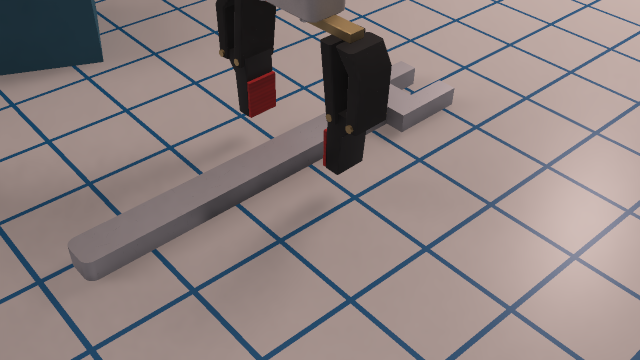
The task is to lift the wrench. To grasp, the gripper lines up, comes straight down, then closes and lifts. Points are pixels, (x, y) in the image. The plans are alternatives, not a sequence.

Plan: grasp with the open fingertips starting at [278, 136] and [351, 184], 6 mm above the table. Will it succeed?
Yes

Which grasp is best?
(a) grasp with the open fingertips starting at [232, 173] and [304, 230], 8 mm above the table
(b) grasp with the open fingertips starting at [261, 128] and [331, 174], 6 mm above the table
(b)

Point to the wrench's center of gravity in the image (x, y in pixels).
[295, 149]

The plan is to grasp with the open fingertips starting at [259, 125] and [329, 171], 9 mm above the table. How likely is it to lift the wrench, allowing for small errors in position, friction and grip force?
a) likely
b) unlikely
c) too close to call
a
